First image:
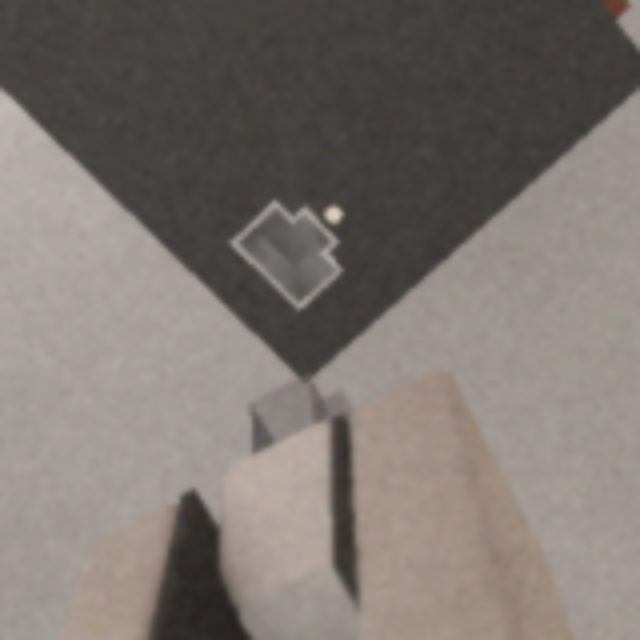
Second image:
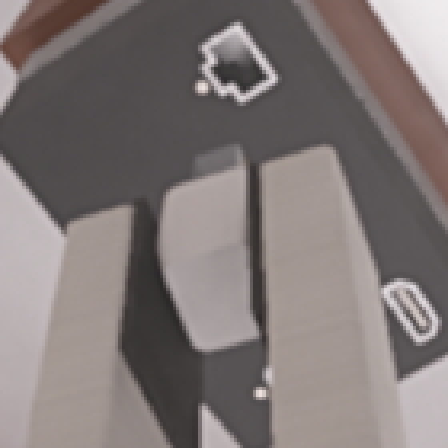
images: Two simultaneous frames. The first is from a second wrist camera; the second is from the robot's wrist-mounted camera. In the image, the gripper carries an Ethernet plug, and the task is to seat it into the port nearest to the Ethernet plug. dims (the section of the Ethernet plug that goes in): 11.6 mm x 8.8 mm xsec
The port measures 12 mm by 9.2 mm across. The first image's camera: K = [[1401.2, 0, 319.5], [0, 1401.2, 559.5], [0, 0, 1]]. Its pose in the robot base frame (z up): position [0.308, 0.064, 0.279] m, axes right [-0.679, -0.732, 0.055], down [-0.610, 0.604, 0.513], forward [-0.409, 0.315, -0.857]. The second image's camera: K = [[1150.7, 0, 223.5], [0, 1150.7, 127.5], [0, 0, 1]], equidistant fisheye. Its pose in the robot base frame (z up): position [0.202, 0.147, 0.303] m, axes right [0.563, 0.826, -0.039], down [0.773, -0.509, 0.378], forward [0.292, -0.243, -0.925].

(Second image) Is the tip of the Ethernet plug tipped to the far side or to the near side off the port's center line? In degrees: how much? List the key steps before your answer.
Tip at (229, 184)
30 mm back along its center line: (222, 277)
If it were straight, that would be at (221, 286)
The difference has a component of 8.9 px to the near side
At about 6.98 px/mm, that's 8.9 / 6.98 = 1.3 mm
Its back end leans asin(1.3 / 30) = 2° that way, so its tip points to the far side
Answer: 2 degrees to the far side

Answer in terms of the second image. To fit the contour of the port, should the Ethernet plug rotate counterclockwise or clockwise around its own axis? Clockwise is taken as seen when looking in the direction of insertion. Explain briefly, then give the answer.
Across its tip, its midline runs from (201, 192) to (258, 175)
Matched to the port, that would run from (205, 199) to (254, 169)
So it's rolled about 15° clockwise
Answer: Counterclockwise

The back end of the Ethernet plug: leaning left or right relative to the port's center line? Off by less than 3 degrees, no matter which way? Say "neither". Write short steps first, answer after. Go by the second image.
Tip at (229, 184)
30 mm back along its center line: (222, 277)
If it were straight, that would be at (221, 286)
The difference has a component of 0.4 px right
At about 8.08 px/mm, that's 0.4 / 8.08 = 0.0 mm
Its back end leans asin(0.0 / 30) = 0° that way
Answer: neither

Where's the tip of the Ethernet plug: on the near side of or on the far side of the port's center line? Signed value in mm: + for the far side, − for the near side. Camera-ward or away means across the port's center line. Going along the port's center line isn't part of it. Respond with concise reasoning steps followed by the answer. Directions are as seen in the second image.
The second image: tip at (229, 184), port at (239, 63)
The first image: tip at (306, 431), port at (287, 256)
Let g be the gap along the axis, d the offset away from the second image's camera, and s the offset to the right in the second image
s ≈ 0.0 mm
In the second image it looks 17.8 mm out along the axis: 0.33 g + 0.95 d = 17.8
In the first image it looks 17.6 mm out along the axis: 0.32 g - 0.95 d - 0.01 s = 17.6
Solving: g = 54.5 mm, d = -0.2 mm
Answer: -0.2
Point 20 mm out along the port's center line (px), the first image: (293, 309)
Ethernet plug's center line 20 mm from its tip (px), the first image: (316, 535)
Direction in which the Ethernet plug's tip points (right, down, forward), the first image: [-0.06, -0.55, 0.83]
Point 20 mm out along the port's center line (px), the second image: (236, 100)
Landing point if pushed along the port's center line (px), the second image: (239, 63)
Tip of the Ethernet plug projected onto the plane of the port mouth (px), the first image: (287, 256)
